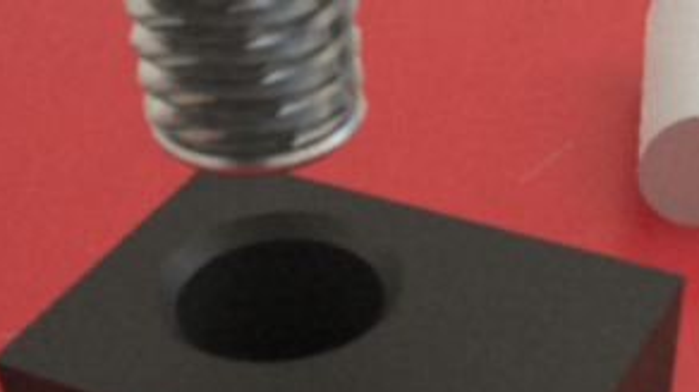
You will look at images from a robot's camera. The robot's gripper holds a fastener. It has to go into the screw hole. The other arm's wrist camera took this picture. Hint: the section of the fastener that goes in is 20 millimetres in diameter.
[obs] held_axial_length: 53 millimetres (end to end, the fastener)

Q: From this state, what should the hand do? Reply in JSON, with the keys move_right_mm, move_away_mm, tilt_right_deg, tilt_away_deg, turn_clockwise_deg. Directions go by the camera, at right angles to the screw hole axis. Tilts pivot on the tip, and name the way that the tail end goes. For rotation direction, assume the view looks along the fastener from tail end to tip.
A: {"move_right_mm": -0.3, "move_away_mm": -0.5, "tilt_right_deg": 0, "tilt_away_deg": 0, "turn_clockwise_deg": 0}
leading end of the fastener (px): [258, 122]
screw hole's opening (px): [277, 282]
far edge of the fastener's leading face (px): [251, 73]
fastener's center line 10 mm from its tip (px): [243, 15]
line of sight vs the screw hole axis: 55 degrees
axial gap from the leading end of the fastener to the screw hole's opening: 17.3 mm
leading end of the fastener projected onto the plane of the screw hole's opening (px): [280, 279]
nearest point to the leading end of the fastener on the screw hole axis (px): [255, 125]
